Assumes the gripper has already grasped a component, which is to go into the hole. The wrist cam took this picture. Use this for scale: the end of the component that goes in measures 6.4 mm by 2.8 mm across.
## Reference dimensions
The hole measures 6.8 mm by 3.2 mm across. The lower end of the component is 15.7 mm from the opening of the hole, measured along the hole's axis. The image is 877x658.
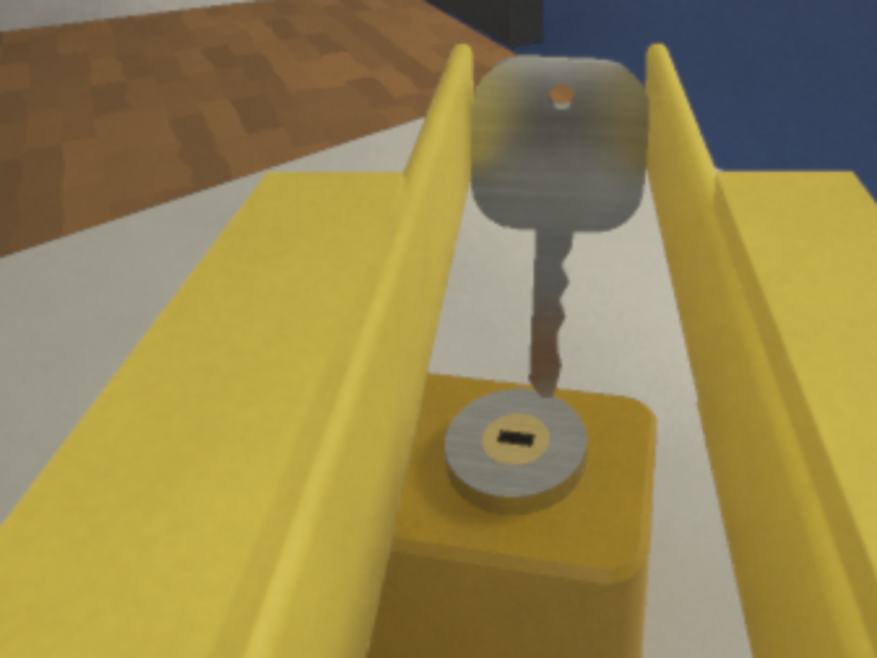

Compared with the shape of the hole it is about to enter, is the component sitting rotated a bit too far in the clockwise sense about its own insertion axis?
No
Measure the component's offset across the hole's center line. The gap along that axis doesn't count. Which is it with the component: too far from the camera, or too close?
Too close to the camera, 6.2 mm.
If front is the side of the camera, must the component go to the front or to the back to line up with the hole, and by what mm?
To the back, 6.2 mm.
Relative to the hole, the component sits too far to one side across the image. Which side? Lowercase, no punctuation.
right
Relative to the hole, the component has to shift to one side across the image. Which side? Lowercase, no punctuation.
left
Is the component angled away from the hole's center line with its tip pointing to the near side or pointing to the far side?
Near side
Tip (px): [546, 393]
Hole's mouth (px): [516, 438]
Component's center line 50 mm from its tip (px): [561, 106]
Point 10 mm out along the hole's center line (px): [514, 395]
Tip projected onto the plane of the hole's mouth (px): [547, 463]
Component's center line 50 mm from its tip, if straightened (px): [544, 123]
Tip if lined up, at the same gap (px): [514, 369]
